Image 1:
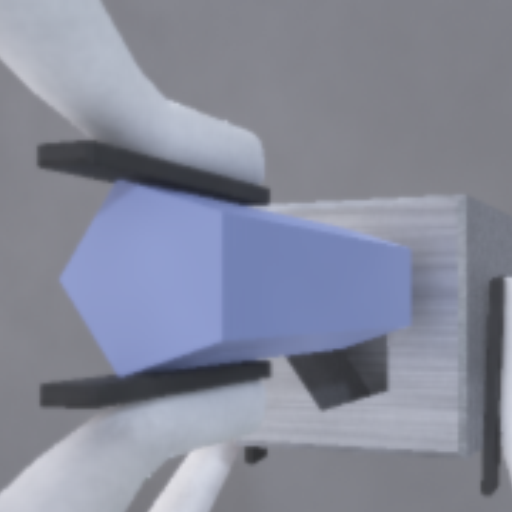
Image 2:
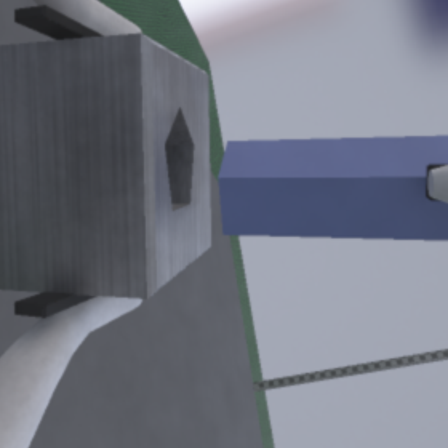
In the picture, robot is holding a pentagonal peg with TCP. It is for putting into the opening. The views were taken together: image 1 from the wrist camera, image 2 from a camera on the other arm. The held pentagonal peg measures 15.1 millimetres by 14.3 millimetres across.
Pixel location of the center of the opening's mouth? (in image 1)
(338, 352)
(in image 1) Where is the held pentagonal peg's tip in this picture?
(360, 287)
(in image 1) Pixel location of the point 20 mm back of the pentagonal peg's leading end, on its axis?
(298, 284)
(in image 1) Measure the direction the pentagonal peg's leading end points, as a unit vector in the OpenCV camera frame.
[0.40, -0.02, 0.92]
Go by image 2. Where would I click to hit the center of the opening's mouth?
(181, 162)
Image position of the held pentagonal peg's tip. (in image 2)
(228, 190)
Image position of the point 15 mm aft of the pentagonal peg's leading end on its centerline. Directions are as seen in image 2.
(325, 190)
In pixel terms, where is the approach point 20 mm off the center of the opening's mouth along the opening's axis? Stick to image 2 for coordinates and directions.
(322, 160)
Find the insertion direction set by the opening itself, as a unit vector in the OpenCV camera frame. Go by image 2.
[-0.96, 0.00, 0.28]
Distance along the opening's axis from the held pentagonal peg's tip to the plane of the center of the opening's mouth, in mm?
5 mm
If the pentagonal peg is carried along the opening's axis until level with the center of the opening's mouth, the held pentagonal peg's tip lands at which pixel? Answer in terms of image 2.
(195, 190)
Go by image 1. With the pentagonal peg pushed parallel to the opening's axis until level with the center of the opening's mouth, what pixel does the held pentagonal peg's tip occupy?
(373, 288)
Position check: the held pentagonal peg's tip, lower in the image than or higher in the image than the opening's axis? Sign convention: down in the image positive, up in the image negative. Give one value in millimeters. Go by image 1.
-8
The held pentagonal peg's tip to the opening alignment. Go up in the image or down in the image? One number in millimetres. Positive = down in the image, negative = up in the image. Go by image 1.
8
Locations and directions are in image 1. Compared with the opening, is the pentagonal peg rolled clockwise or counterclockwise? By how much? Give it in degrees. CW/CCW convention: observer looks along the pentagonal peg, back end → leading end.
0 degrees
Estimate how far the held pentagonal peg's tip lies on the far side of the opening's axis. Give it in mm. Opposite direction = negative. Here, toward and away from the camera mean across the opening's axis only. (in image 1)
-5
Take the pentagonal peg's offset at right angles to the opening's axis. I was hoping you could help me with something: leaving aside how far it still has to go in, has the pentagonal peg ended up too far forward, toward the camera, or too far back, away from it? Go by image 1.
forward
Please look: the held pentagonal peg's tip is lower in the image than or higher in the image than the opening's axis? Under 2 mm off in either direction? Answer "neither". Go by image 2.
Lower
